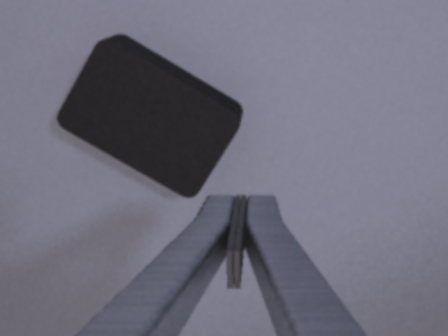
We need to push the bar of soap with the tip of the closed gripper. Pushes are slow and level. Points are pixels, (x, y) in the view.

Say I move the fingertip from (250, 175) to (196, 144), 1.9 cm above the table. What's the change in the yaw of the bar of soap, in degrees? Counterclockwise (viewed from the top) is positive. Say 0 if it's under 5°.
0
